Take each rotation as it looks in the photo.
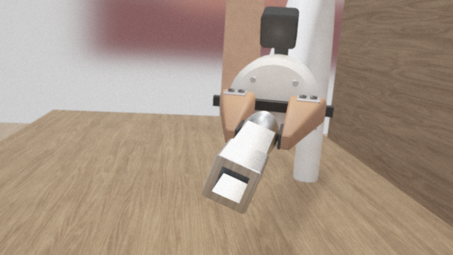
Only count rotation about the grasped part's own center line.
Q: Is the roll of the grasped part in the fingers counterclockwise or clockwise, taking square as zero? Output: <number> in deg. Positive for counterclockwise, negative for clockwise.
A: -18
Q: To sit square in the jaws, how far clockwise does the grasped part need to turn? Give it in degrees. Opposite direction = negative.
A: -18
